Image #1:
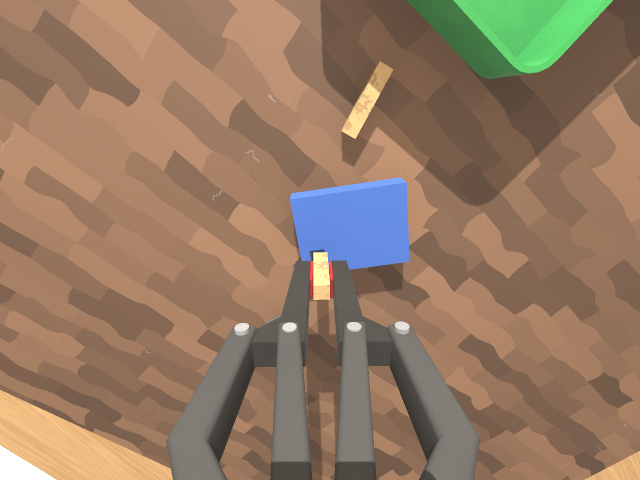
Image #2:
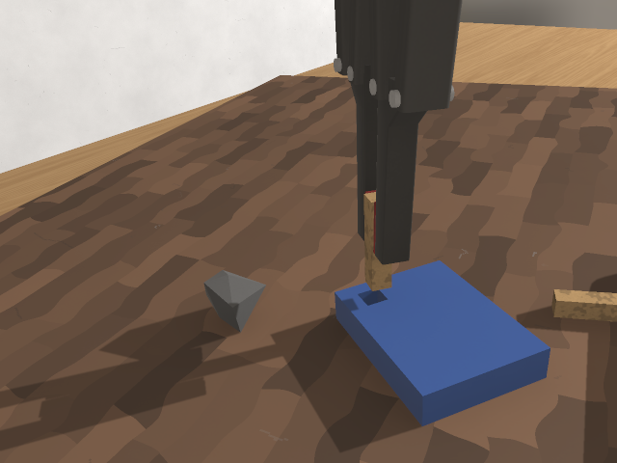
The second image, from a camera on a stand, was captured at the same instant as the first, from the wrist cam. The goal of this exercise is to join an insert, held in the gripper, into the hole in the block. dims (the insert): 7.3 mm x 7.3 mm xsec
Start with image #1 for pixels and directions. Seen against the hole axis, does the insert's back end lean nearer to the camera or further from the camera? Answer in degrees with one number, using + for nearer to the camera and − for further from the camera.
1

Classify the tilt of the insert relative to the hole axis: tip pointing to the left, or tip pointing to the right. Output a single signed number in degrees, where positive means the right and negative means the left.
0

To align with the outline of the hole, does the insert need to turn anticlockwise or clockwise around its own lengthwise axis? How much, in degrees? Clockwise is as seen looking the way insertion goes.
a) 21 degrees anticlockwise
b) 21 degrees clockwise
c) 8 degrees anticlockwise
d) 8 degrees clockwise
c

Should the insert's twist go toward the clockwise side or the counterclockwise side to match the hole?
counterclockwise

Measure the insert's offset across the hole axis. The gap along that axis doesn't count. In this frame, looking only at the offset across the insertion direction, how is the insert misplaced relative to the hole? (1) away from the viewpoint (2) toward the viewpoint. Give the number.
2

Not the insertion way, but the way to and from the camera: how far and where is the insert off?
1.8 mm too close to the camera
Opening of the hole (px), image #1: (317, 256)
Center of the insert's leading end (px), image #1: (320, 258)
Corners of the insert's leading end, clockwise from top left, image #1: (313, 252), (327, 252), (327, 264), (313, 264)
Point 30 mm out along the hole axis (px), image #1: (318, 285)
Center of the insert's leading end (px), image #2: (378, 284)
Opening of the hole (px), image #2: (372, 296)
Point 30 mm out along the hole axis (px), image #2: (370, 224)
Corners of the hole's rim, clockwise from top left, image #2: (357, 294), (377, 288), (388, 299), (367, 305)
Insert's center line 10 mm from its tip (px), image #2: (378, 260)
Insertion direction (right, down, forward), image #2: [0.09, 0.87, 0.48]
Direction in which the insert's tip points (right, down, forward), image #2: [0.07, 0.88, 0.47]
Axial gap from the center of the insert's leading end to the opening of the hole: 6.0 mm
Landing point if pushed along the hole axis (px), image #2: (378, 297)
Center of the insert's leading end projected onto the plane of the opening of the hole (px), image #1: (320, 253)

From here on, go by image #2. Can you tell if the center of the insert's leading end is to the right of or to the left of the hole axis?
Right

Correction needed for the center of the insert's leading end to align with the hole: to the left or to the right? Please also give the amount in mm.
2.2 mm left

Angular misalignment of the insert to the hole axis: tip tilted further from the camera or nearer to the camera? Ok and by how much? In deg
1 degree nearer

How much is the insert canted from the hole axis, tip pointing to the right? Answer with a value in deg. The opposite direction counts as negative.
-1

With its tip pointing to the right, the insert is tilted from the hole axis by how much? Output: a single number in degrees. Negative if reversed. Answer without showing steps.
-1
